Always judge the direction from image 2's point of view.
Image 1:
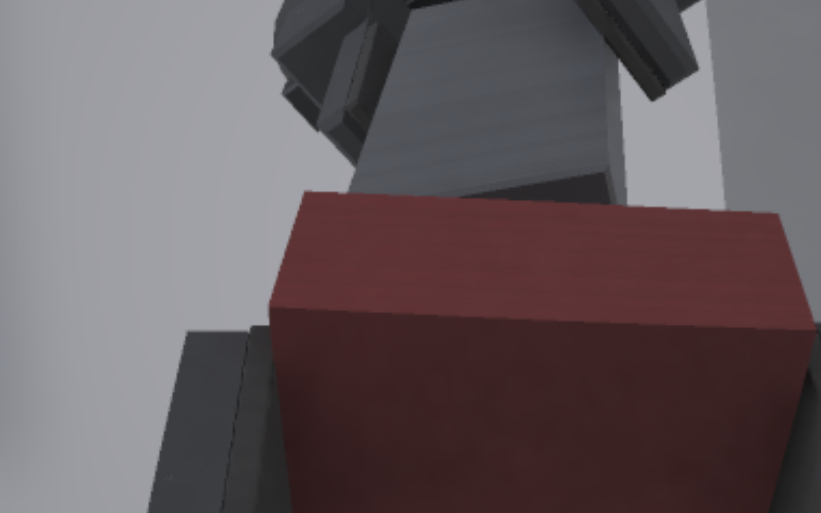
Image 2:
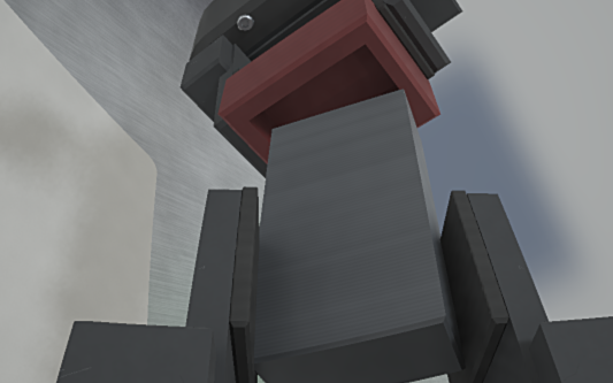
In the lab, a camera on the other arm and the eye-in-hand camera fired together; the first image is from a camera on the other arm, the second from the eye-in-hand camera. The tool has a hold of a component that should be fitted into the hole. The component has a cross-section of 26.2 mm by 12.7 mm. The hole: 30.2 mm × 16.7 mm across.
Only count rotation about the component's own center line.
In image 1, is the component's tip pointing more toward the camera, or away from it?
toward
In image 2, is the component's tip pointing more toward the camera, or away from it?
away
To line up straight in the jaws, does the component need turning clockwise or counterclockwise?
clockwise
